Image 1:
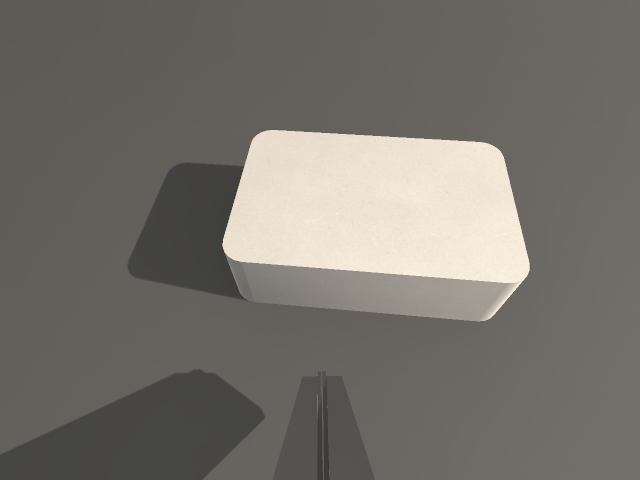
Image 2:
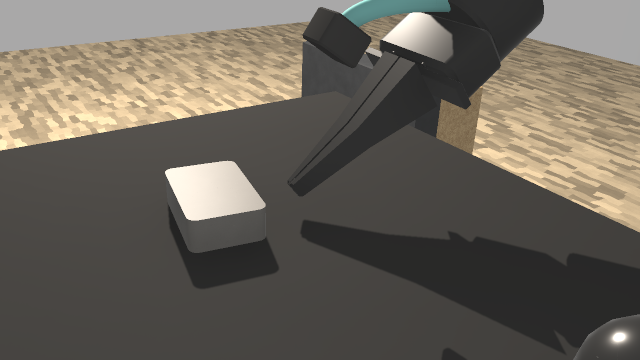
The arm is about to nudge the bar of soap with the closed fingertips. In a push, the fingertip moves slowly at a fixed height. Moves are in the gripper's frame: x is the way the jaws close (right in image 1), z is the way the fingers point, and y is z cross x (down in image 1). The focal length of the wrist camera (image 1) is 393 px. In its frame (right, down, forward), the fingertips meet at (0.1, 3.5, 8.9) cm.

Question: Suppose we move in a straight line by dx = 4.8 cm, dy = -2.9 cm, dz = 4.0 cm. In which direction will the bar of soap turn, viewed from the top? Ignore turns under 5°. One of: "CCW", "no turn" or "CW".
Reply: CCW
